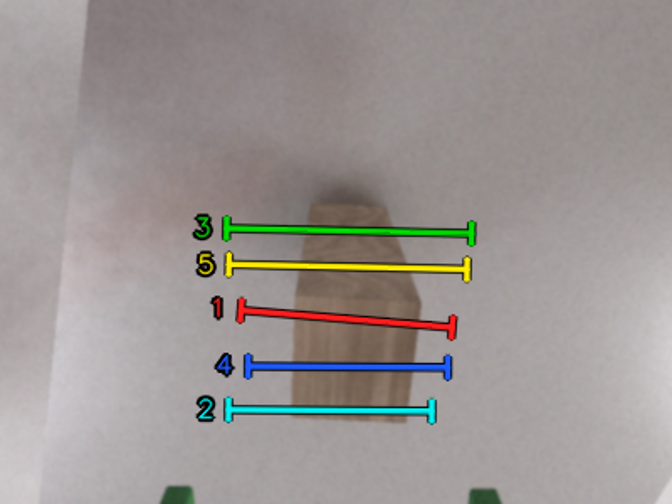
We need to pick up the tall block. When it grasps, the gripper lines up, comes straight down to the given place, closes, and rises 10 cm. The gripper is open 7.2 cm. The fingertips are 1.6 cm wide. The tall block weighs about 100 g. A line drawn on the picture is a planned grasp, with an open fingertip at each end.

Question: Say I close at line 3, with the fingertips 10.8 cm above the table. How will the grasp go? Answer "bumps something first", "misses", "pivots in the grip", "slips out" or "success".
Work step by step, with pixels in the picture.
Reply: Open fingertips: [226, 228] and [471, 233]
Way in: clear.
Between the pads: nothing. They close 0.6 cm to the side of it.
Answer: misses
